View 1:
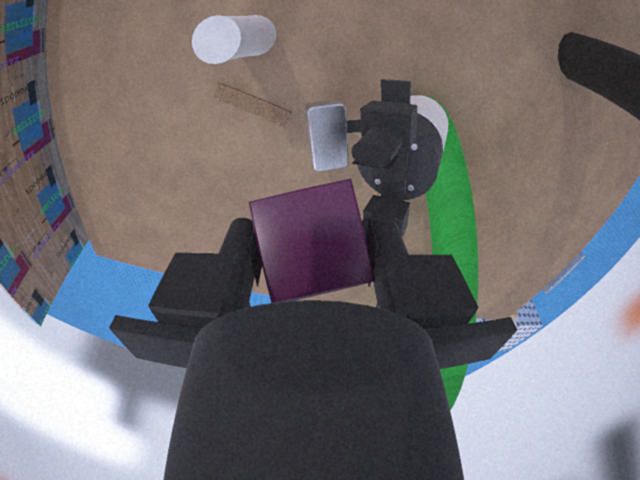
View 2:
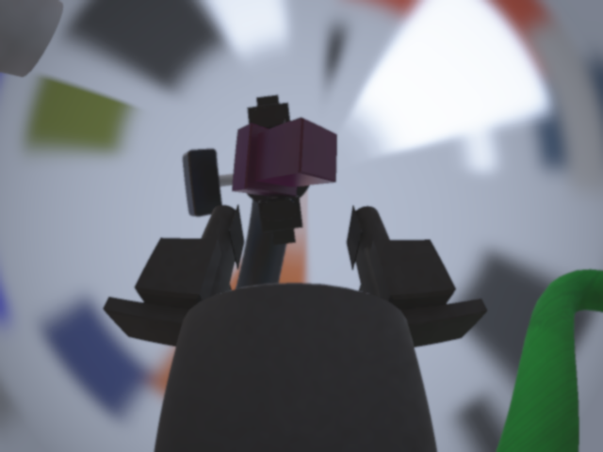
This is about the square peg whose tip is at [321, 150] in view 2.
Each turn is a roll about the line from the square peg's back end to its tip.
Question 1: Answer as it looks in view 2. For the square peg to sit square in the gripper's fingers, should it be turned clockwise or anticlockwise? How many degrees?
anticlockwise, 13°
